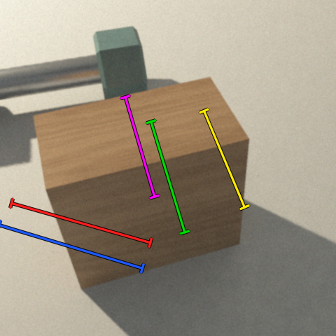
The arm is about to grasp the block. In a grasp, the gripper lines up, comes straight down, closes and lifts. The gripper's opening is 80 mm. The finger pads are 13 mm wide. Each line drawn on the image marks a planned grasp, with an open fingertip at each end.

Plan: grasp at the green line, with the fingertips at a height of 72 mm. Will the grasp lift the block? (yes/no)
no
